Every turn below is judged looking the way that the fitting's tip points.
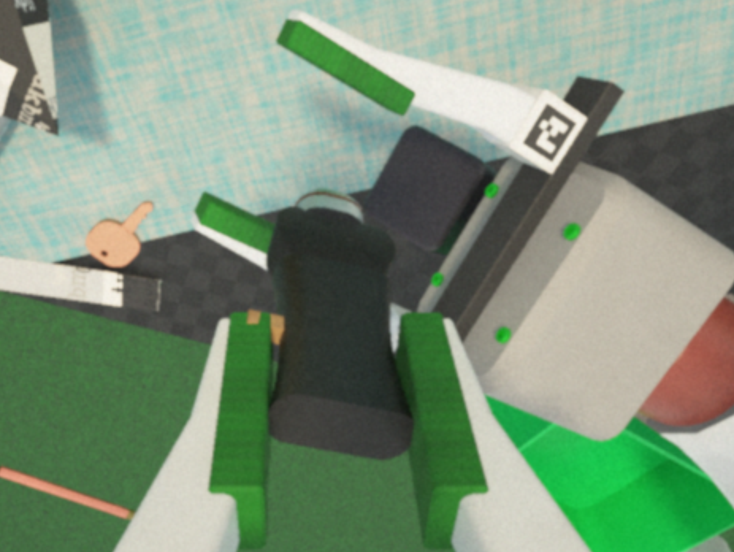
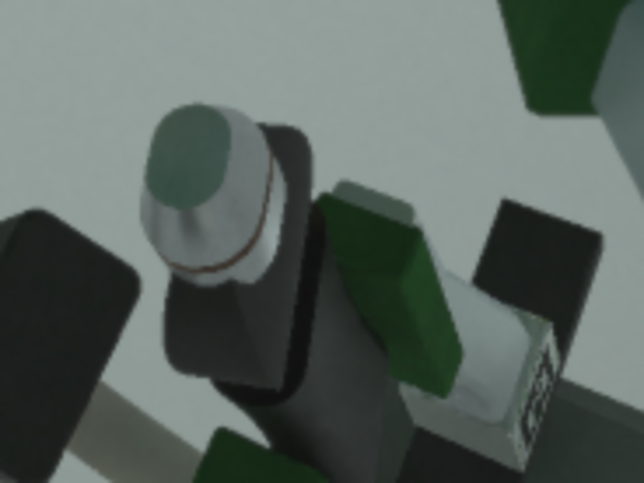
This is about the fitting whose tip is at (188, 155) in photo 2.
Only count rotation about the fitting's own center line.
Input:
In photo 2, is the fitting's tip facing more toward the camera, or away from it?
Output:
toward
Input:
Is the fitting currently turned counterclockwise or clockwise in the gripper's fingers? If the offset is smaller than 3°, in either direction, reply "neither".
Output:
clockwise
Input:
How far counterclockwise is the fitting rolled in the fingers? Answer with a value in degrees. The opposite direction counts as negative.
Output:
-15
